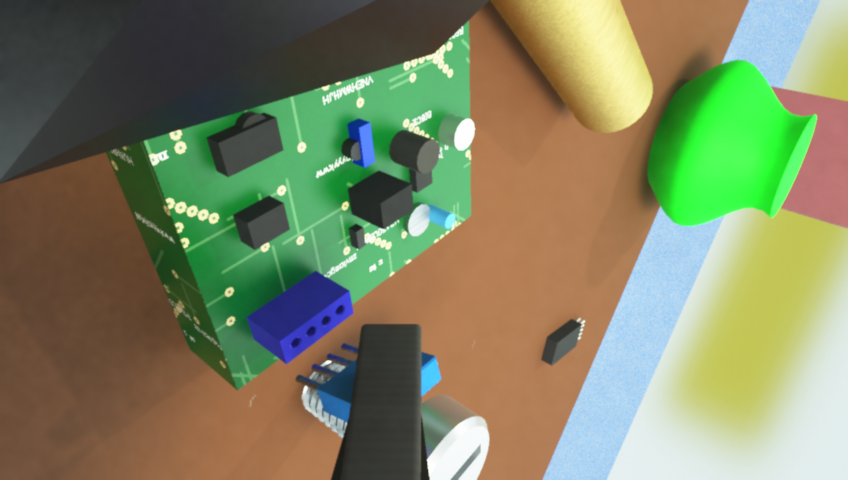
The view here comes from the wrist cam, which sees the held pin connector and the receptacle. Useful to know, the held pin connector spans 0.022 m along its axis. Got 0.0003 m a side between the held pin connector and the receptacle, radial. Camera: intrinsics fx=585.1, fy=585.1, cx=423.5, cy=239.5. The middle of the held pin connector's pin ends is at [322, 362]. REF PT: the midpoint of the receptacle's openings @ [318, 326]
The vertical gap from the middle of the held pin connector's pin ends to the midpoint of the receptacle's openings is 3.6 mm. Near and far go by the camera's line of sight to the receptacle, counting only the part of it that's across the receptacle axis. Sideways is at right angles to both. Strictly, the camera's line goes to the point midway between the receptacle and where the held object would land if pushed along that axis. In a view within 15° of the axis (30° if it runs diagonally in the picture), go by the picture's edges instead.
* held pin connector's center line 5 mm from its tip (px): [339, 368]
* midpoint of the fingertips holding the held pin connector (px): [393, 369]
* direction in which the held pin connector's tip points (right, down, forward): [-0.73, -0.09, 0.68]
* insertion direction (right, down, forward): [-0.75, -0.36, 0.55]
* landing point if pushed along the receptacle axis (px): [309, 352]
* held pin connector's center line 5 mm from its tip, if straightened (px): [341, 375]
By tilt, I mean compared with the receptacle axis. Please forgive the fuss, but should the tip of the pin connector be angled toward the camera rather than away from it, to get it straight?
Yes
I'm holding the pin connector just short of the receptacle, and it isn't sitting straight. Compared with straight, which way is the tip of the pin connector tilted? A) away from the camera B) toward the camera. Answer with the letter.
A
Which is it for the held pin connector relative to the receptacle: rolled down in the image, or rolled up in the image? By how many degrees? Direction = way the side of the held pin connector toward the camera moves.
5° up
